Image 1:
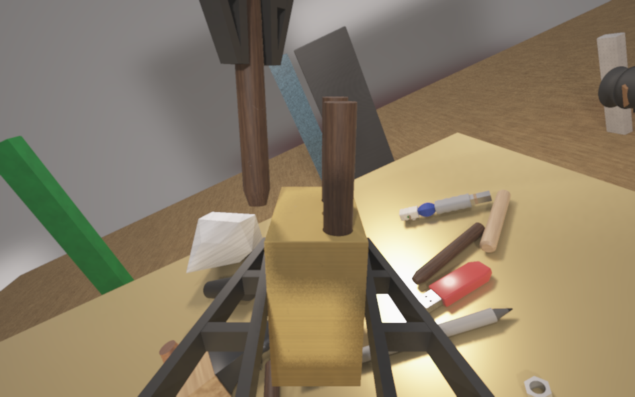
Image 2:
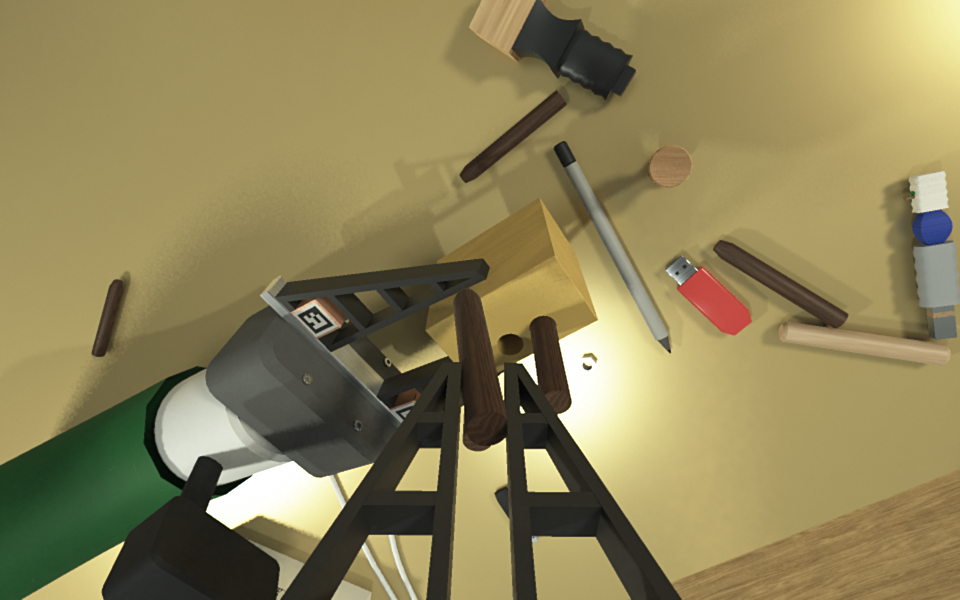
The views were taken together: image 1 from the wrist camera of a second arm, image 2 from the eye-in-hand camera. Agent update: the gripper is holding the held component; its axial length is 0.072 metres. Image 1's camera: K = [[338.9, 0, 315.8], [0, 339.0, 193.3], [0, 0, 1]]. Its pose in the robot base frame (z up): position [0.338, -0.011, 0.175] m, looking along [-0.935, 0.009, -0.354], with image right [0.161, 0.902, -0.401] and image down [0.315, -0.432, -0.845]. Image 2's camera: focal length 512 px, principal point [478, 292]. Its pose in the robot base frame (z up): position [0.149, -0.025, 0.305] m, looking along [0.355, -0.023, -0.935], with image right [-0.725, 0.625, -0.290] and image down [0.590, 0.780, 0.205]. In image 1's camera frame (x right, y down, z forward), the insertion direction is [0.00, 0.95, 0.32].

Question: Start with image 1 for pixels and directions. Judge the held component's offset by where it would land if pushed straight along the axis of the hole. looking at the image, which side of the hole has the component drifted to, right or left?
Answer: left

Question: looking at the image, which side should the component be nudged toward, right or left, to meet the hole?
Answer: right

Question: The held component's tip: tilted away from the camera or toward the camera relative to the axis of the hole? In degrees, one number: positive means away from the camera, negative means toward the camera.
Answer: -8.2

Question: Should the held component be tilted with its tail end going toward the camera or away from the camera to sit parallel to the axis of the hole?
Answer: toward
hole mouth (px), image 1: [335, 213]
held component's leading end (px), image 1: [257, 204]
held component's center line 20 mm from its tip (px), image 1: [254, 150]
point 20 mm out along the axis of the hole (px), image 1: [336, 161]
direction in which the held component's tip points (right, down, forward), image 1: [0.03, 0.98, 0.18]
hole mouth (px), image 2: [510, 344]
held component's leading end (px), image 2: [466, 296]
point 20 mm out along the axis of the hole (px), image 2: [512, 378]
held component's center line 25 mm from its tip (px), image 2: [471, 329]
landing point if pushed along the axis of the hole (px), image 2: [466, 291]
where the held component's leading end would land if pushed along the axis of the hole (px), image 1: [258, 213]

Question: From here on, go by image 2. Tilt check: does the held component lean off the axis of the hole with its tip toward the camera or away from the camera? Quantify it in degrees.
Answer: away, 5.8°

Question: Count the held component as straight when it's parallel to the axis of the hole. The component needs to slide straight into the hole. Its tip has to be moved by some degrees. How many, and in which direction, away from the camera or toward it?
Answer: 5.8 degrees, toward the camera.

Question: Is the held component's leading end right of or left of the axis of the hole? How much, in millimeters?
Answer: left, 16.1 mm

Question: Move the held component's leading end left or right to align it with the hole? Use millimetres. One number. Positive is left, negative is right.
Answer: -16.1
